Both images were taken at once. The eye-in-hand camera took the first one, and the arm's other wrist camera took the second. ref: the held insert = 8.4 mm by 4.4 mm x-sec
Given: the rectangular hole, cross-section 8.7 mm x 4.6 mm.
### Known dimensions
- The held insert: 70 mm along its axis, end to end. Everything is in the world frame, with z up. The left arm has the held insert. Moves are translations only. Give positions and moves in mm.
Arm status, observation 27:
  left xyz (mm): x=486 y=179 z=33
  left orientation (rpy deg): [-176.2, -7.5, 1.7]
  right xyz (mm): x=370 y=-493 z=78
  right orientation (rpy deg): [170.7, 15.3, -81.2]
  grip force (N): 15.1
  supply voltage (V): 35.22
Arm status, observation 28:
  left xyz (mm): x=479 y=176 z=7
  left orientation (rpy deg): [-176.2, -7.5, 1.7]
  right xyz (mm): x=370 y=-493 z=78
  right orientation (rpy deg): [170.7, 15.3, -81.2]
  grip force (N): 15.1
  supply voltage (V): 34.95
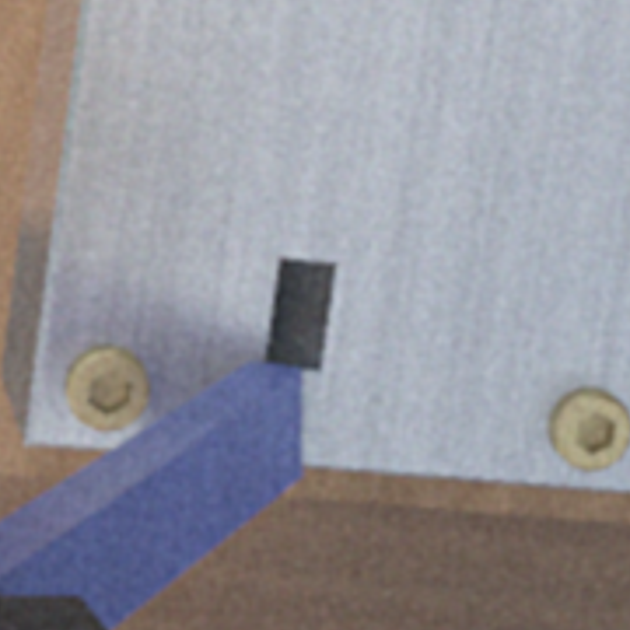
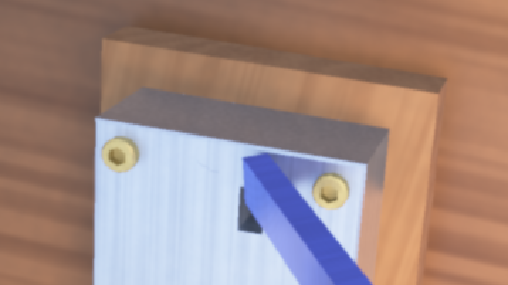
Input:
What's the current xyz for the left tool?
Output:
x=479 y=176 z=7
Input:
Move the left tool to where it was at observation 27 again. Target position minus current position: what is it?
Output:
x=7 y=3 z=26
